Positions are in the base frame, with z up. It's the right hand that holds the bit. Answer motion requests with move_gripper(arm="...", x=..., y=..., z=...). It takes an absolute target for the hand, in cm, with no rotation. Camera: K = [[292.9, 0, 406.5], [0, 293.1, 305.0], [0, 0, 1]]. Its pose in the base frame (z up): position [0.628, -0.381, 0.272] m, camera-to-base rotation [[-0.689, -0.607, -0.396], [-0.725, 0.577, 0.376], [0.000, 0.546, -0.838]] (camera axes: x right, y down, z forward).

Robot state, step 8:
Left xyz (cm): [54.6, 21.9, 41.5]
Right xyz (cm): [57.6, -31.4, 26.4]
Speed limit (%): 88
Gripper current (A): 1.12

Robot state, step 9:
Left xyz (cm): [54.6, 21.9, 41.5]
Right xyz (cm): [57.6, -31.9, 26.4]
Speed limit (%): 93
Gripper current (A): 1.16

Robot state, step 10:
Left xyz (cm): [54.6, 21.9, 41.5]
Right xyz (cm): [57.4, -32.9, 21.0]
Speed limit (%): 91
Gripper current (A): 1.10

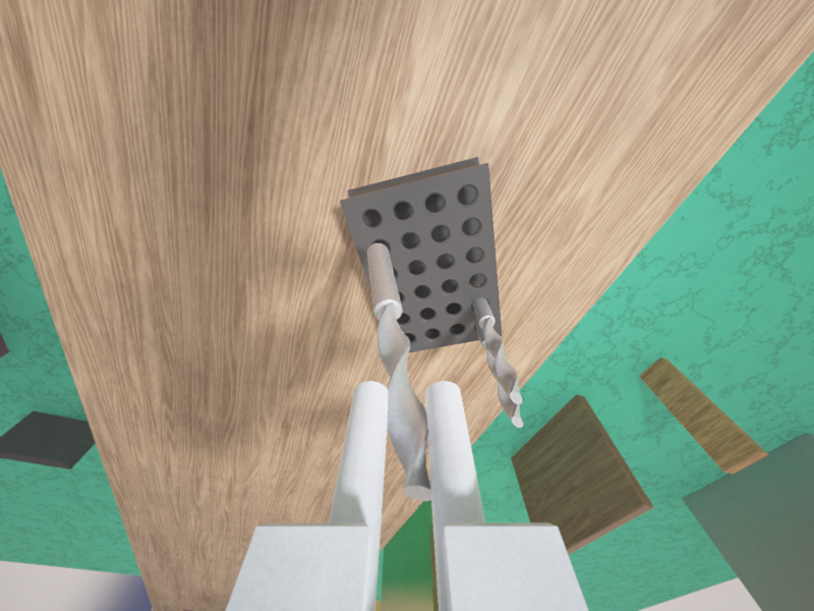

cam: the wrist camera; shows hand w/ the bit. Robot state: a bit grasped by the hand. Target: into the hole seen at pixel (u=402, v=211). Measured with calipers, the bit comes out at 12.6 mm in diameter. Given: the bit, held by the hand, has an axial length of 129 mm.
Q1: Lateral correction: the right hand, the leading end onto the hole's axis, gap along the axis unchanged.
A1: move_gripper(arm="right", x=57.2, y=-34.7, z=21.0)
